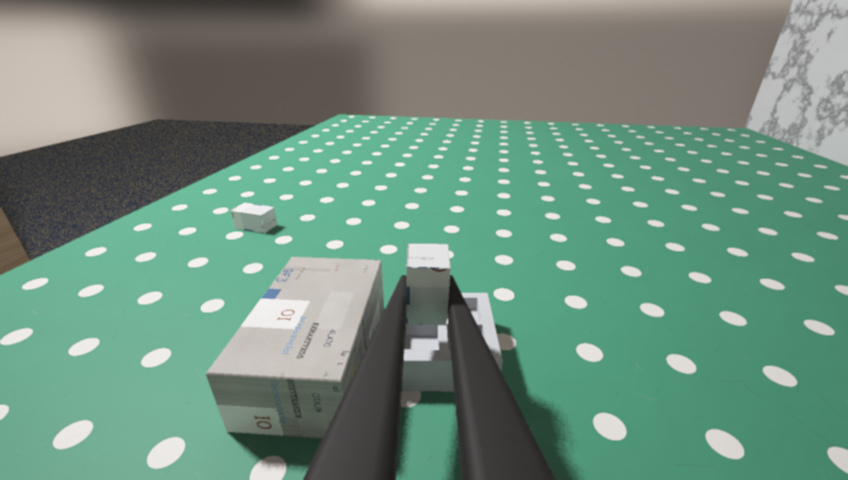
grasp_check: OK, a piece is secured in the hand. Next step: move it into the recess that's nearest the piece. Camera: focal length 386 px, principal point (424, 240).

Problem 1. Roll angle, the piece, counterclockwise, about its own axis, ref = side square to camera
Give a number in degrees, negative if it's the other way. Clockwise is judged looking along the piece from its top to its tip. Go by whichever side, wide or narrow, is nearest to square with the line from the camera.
2
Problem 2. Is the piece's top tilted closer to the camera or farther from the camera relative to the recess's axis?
closer
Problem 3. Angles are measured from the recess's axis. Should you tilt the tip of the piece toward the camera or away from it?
toward
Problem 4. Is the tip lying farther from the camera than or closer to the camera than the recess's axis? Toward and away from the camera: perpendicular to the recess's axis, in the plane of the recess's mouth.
closer
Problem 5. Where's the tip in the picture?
(426, 311)
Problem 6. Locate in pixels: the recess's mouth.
(419, 336)
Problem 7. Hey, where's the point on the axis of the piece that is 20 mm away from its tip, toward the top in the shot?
(427, 282)
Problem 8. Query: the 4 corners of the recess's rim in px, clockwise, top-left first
(402, 323), (438, 323), (438, 349), (399, 349)
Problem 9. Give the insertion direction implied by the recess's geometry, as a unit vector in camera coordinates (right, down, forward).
[0.00, 0.88, 0.47]
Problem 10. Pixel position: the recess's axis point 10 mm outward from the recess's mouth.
(419, 322)
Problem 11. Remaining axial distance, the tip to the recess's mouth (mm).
21.9 mm
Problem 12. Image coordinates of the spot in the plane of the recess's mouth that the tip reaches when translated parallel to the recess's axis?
(426, 342)
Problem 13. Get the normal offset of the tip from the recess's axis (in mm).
6.7
